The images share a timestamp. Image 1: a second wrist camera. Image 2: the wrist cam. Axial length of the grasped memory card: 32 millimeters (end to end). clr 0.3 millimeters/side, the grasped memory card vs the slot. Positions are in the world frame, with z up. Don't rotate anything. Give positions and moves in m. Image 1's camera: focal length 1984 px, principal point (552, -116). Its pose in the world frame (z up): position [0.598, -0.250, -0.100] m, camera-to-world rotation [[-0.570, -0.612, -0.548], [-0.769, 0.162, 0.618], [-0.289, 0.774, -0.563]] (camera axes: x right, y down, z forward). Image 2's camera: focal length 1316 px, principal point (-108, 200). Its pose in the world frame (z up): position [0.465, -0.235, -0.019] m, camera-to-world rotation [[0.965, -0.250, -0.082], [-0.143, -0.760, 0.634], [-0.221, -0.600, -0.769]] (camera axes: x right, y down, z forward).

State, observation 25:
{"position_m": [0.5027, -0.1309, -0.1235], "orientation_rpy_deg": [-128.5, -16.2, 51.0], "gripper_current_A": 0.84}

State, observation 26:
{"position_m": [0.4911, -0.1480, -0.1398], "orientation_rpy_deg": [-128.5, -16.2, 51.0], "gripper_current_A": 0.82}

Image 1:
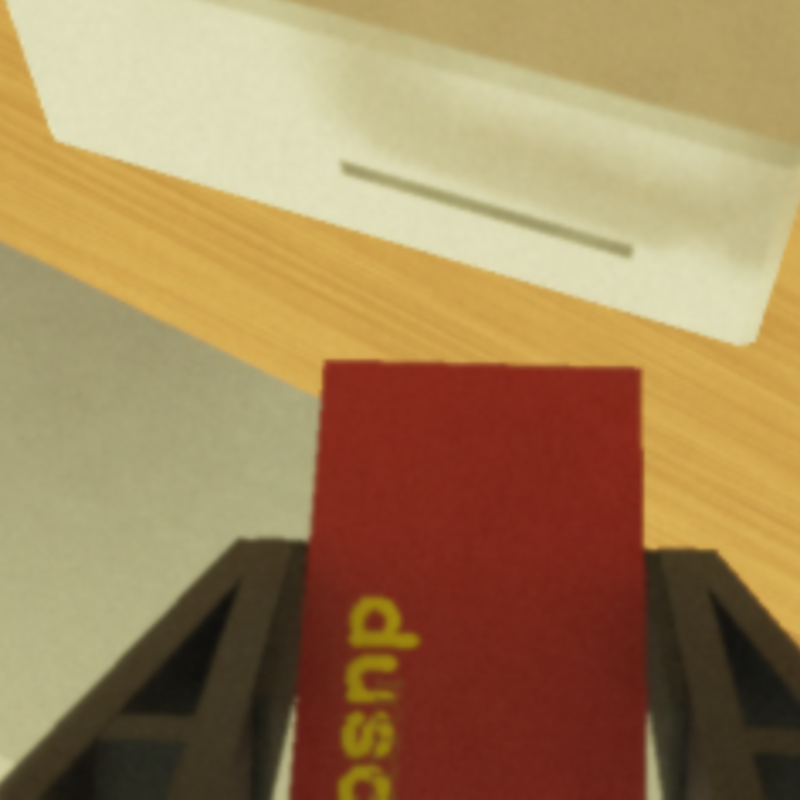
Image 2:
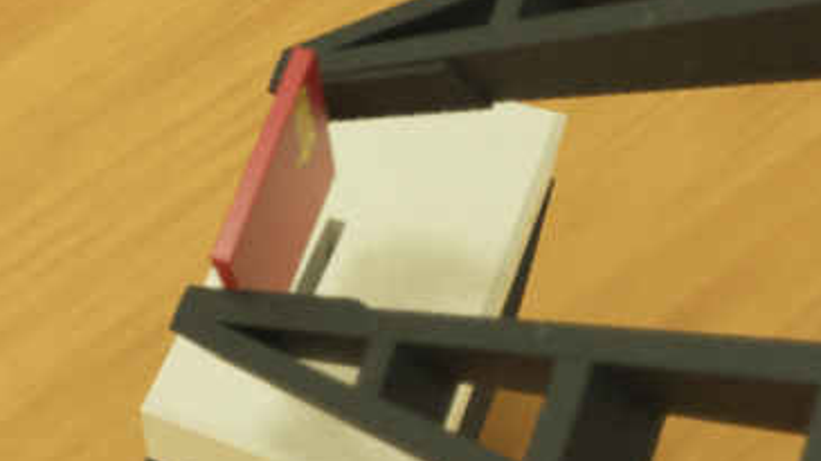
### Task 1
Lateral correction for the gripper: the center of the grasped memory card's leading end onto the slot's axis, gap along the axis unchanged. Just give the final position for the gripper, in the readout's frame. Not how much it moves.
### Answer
[0.4937, -0.1451, -0.1398]

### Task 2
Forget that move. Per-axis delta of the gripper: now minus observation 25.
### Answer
[-0.0116, -0.0171, -0.0163]

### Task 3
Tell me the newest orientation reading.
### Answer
[-128.5, -16.2, 51.0]

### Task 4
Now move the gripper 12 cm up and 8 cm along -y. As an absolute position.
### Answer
[0.4911, -0.2280, -0.0198]
